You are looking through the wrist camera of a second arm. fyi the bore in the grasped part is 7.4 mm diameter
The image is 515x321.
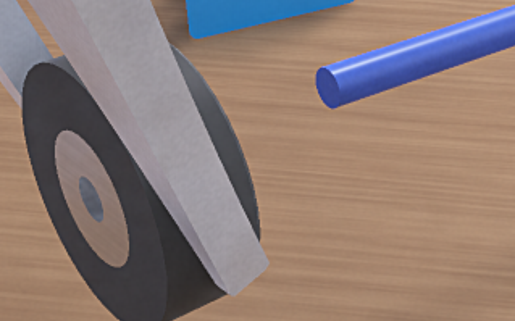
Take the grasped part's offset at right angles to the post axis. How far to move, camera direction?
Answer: 3.9 mm toward the camera.

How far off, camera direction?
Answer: 3.9 mm too far from the camera.

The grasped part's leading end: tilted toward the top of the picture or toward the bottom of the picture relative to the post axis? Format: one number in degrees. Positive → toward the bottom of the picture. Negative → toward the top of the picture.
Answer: -2.8

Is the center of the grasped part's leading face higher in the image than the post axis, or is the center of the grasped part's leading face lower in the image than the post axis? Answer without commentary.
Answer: lower

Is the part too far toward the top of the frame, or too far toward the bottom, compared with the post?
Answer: Too far toward the bottom

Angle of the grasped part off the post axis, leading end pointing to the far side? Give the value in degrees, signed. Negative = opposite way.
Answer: -1.3

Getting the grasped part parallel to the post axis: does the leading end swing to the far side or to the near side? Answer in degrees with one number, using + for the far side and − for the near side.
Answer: 1.3
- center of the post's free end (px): [327, 88]
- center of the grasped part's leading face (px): [185, 161]
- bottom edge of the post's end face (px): [334, 108]
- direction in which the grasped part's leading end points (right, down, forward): [0.73, -0.33, 0.60]
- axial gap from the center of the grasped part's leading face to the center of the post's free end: 25.7 mm
